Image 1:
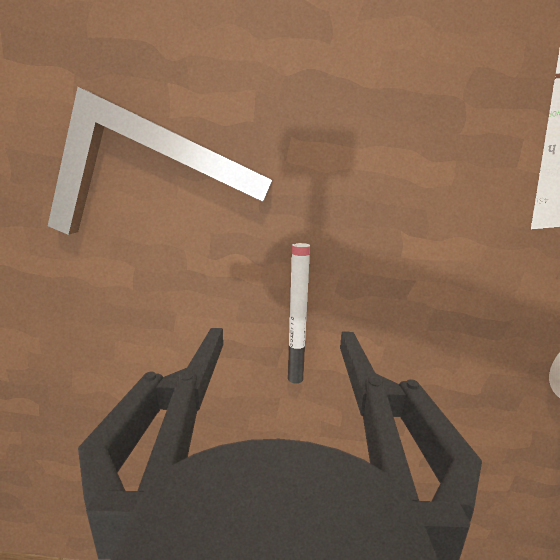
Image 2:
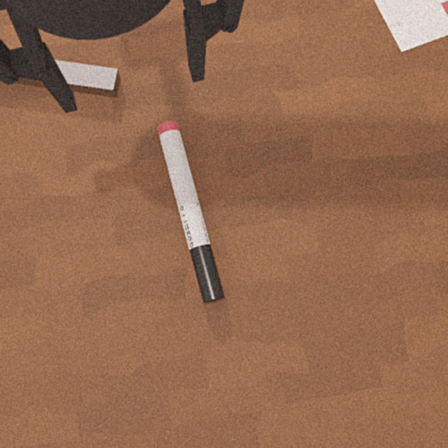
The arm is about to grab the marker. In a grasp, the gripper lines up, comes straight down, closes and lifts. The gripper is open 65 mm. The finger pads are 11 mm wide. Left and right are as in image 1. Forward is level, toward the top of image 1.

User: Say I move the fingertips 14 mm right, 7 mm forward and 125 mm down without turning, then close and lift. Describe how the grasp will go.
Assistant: It's held firmly, and lifts cleanly.

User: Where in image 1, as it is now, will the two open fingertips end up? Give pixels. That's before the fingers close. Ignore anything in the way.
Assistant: (263, 263) and (333, 265)

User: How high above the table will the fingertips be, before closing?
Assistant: 3 mm

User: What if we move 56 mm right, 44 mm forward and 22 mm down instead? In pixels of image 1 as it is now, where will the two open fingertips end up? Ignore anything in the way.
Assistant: (322, 250) and (436, 253)

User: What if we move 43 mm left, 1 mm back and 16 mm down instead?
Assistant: (156, 324) and (264, 327)
